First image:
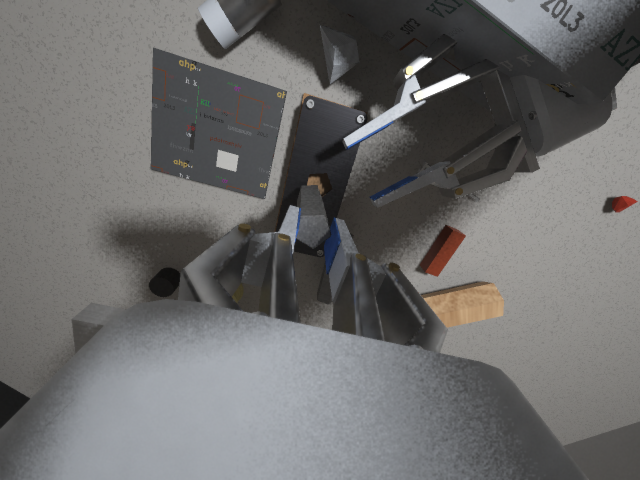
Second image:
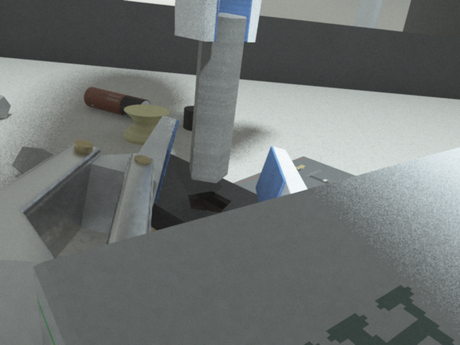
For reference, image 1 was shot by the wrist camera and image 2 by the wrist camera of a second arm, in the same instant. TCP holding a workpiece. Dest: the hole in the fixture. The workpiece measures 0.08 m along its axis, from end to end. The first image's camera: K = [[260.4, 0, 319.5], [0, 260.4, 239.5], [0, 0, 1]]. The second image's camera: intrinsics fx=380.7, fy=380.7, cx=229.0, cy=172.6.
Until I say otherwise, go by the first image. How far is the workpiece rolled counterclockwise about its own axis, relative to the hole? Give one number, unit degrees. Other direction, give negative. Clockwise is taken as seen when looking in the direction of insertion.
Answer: -2
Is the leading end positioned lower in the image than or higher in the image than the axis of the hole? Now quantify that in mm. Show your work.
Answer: Leading end at (309, 195), hole at (318, 185)
Gap along the axis ≈ 10.5 mm
Pushed straight in, it lands at (309, 192)
Its miss has a component of 7.2 px toward the bottom of the picture
Scale that way ≈ 1.15 px/mm
Offset = 7.2 / 1.15 = 6.3 mm
Answer: Lower, 6.3 mm
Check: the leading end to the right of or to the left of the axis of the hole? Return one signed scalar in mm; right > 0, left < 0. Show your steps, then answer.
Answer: Leading end at (309, 195), hole at (318, 185)
Gap along the axis ≈ 10.5 mm
Pushed straight in, it lands at (309, 192)
Its miss has a component of 9.2 px left
Scale that way ≈ 1.16 px/mm
Offset = 9.2 / 1.16 = 7.9 mm
Answer: -7.9
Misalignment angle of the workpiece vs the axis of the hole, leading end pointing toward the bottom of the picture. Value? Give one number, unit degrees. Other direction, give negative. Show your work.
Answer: Leading end at (309, 195)
50 mm back along its center line: (311, 214)
If it were straight, that would be at (309, 216)
The difference has a component of 1.6 px toward the top of the picture
At about 1.45 px/mm, that's 1.6 / 1.45 = 1.1 mm
Its tail end leans asin(1.1 / 50) = 1° that way, so its leading end points toward the bottom of the picture
Answer: 1
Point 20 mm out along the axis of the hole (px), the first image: (319, 191)
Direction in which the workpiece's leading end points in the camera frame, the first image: [-0.06, -0.40, 0.92]
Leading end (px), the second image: (207, 174)
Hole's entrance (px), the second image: (208, 201)
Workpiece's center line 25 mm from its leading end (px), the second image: (211, 130)
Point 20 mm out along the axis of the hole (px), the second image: (211, 166)
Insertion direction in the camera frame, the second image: [-0.10, 0.91, 0.40]
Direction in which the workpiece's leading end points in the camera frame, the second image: [-0.11, 0.90, 0.43]
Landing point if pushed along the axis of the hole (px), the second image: (205, 192)
